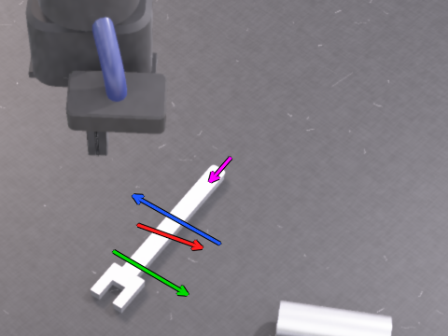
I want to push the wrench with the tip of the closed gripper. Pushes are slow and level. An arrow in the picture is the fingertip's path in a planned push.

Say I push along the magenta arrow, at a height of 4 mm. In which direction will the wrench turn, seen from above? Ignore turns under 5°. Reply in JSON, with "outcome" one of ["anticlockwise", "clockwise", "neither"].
{"outcome": "neither"}
